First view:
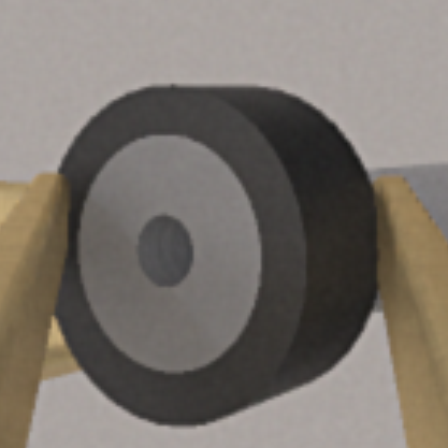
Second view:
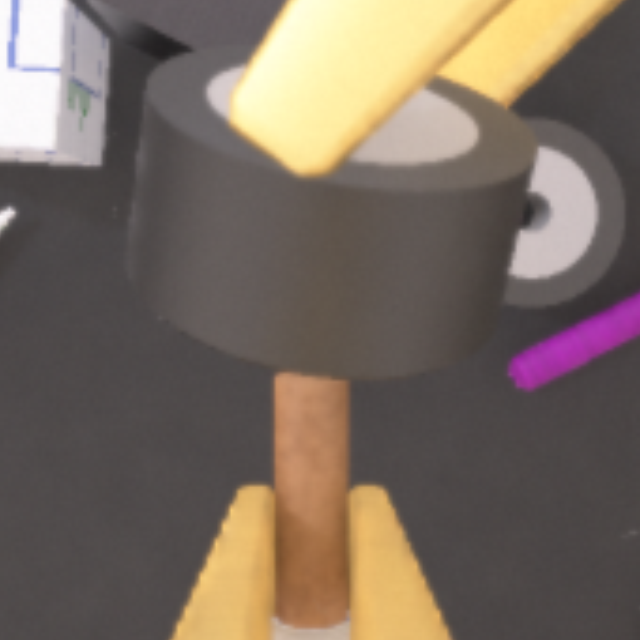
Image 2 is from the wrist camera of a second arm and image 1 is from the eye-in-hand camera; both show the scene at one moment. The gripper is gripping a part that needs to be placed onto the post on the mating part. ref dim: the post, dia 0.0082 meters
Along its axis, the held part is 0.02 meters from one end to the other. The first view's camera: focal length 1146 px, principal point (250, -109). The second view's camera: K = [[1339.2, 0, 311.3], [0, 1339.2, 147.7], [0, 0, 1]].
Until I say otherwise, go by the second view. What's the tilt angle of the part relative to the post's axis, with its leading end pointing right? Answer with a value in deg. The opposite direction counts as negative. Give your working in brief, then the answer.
Leading end at (312, 283)
10 mm back along its center line: (327, 200)
If it were straight, that would be at (312, 191)
The difference has a component of 14.5 px right
At about 9.32 px/mm, that's 14.5 / 9.32 = 1.6 mm
Its tail end leans asin(1.6 / 10) = 9° that way, so its leading end points left
Final answer: -9

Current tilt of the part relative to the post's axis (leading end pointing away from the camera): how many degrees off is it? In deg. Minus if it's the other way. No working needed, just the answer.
19

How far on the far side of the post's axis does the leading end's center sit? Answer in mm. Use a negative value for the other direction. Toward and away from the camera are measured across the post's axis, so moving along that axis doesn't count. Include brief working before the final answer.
The second view: leading end at (312, 283), post at (311, 377)
The first view: leading end at (254, 234), post at (299, 239)
Let g be the gap along the axis, d the offset away from the second view's camera, and s the offset to the right in the second view
s ≈ 0.1 mm
In the second view it looks 10.1 mm out along the axis: 0.98 g + 0.21 d = 10.1
In the first view it looks 6.1 mm out along the axis: 0.24 g - 0.88 d - 0.41 s = 6.1
Solving: g = 11.1 mm, d = -3.9 mm
Final answer: -3.9
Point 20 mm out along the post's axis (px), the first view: (265, 225)
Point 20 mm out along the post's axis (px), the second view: (311, 199)
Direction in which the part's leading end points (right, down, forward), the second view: [-0.16, 0.92, 0.36]
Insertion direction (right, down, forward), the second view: [0.00, 1.00, 0.04]
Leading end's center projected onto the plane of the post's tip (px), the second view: (312, 385)
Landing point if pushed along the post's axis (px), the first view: (273, 241)
